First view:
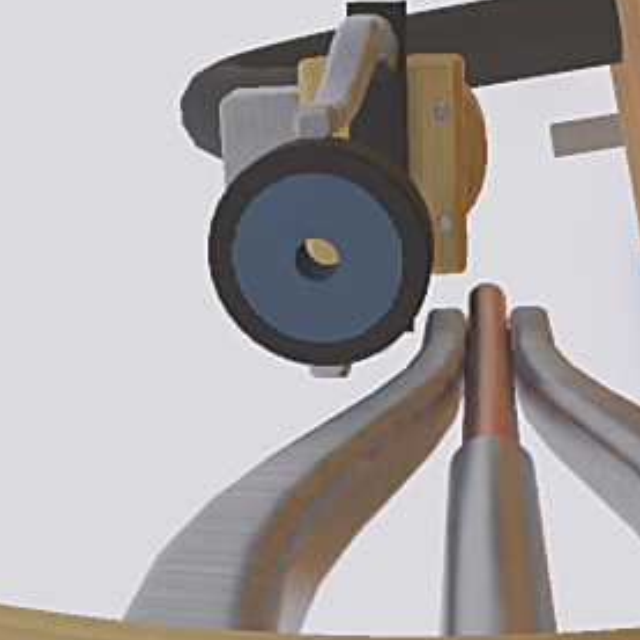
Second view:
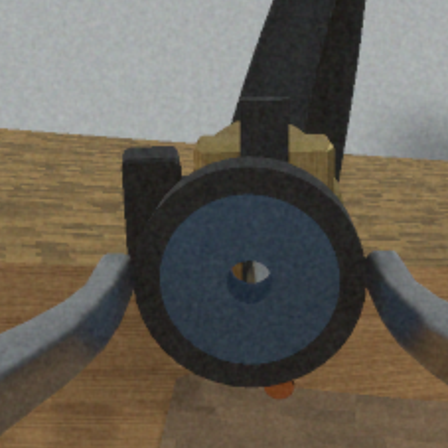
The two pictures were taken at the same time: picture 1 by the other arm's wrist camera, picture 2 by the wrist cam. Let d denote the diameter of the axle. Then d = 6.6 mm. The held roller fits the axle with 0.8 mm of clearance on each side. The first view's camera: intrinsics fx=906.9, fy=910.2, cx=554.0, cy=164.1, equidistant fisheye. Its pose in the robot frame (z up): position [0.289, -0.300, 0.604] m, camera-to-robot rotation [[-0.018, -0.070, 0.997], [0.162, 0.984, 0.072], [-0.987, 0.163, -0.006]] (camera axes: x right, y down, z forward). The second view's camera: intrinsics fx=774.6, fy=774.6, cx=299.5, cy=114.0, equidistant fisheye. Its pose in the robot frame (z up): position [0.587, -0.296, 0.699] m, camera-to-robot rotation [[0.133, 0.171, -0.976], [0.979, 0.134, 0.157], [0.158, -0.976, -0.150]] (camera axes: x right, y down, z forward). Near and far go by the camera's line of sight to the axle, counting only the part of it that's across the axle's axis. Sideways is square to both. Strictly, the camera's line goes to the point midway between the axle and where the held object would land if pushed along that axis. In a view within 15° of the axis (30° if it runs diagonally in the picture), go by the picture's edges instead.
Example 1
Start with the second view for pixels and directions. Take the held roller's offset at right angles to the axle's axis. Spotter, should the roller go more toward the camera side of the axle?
No
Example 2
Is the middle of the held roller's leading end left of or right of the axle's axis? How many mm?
Left, 3.9 mm
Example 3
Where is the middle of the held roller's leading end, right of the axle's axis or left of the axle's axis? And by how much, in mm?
Left, 3.9 mm
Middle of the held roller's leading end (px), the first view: [316, 260]
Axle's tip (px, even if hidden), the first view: [487, 300]
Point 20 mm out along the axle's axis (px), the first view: [486, 271]
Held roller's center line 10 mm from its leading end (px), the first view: [325, 246]
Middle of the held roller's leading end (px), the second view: [251, 263]
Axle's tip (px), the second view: [279, 387]
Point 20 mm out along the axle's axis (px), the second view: [284, 433]
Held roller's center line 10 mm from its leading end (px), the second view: [249, 279]
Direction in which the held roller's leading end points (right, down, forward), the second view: [-0.03, -0.11, 0.99]
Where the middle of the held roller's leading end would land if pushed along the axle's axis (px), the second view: [251, 251]
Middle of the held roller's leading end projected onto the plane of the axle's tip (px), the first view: [308, 271]
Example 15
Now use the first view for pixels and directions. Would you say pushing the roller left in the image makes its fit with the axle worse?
Yes
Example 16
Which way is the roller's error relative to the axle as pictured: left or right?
Left
